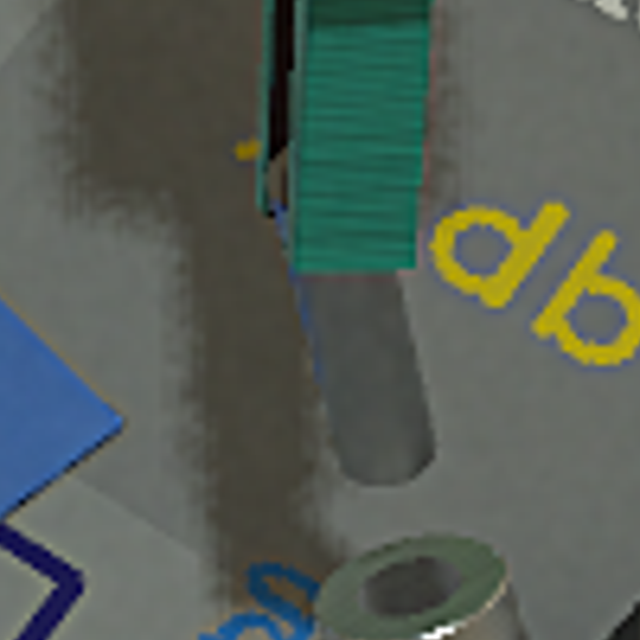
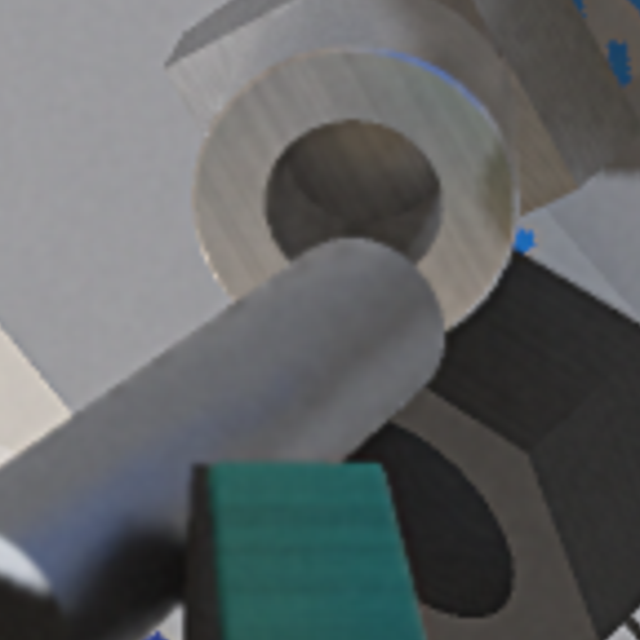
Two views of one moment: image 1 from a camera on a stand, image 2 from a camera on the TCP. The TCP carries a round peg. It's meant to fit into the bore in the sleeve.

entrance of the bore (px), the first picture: [409, 587]
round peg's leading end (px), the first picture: [387, 451]
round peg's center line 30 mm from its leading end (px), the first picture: [350, 300]
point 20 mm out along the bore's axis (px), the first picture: [372, 465]
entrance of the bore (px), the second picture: [353, 205]
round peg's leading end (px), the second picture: [360, 322]
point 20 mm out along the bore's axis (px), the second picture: [336, 287]
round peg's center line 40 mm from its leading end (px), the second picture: [91, 536]
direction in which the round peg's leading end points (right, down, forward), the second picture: [0.50, -0.26, 0.83]
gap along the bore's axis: 20.4 mm
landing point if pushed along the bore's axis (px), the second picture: [375, 235]
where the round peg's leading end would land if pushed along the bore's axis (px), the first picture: [424, 575]
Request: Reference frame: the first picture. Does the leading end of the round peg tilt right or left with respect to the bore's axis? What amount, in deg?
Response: left, 2°
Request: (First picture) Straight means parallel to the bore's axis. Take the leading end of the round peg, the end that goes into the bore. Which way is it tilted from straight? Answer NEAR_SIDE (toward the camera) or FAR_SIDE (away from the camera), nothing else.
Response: FAR_SIDE
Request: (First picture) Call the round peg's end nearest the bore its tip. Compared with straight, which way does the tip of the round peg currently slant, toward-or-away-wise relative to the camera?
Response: Away from the camera
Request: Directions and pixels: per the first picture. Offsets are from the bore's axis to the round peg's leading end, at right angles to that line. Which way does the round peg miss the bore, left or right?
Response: right
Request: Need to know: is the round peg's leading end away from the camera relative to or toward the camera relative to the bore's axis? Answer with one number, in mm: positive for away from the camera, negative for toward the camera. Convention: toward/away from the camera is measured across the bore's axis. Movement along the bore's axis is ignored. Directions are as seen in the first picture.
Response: 2.0
